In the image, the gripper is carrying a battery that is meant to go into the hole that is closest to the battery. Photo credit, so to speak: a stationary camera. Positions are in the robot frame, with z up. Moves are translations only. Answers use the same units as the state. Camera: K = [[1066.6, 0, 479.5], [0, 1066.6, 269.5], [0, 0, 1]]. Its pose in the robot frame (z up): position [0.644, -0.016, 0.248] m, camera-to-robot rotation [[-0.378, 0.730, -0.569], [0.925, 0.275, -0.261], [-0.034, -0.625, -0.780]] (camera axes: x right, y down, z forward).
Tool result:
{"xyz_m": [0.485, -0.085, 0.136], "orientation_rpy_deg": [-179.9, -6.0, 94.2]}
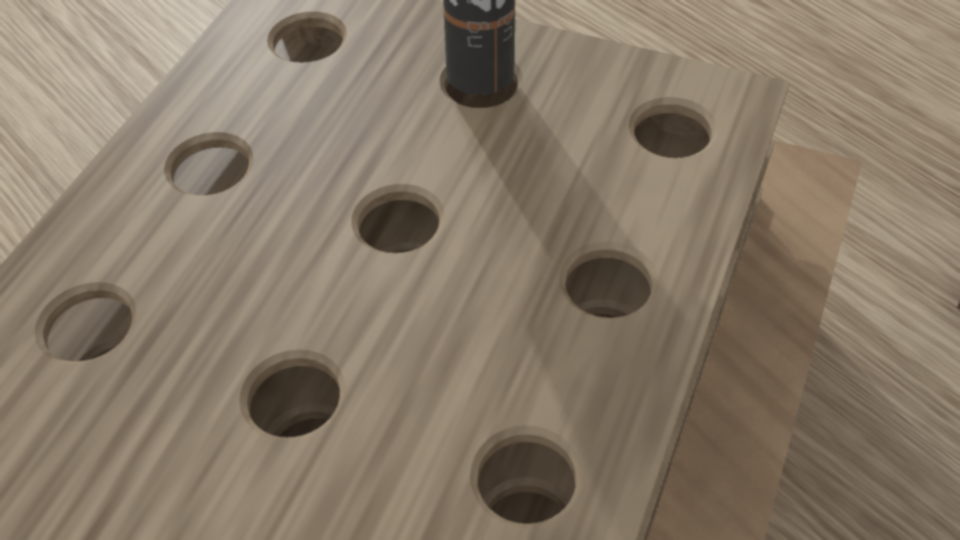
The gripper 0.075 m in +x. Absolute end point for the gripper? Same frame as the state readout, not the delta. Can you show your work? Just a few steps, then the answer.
Now at [0.485, -0.085, 0.136]
Move by [0.075, 0.000, 0.000]
x: 0.485 + 0.075 = 0.560
y: -0.085 + 0.000 = -0.085
z: 0.136 + 0.000 = 0.136
Final answer: [0.560, -0.085, 0.136]
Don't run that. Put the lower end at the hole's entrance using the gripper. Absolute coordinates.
[0.484, -0.085, 0.133]
